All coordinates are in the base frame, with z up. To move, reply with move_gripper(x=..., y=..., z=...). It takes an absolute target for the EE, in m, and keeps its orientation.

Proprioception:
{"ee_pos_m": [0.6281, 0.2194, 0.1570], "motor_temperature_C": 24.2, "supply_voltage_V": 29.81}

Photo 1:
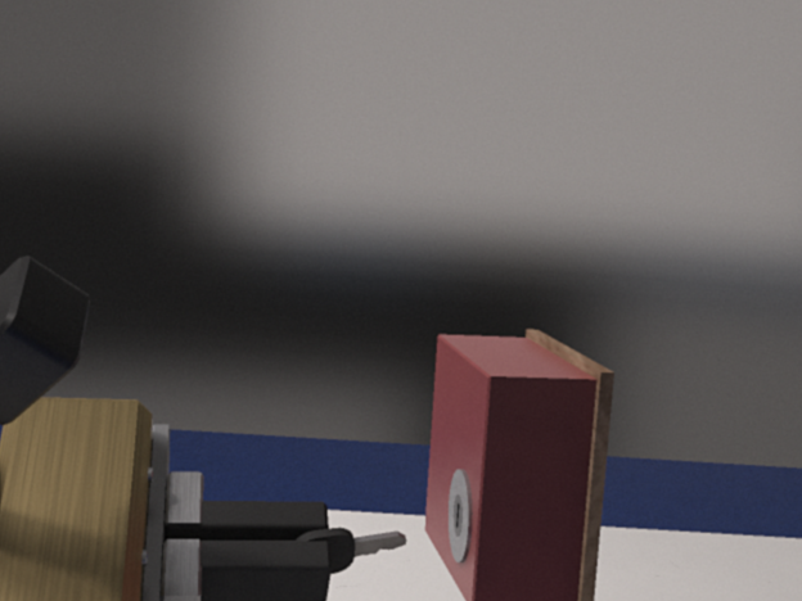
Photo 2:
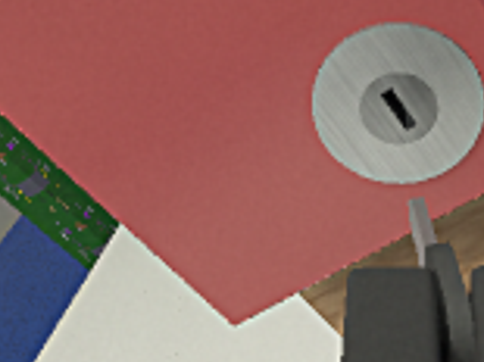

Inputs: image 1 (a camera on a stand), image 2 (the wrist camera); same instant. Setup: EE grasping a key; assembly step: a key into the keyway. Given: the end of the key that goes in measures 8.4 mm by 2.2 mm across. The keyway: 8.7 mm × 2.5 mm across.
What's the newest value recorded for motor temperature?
24.2 C

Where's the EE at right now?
[0.6281, 0.2194, 0.1570]
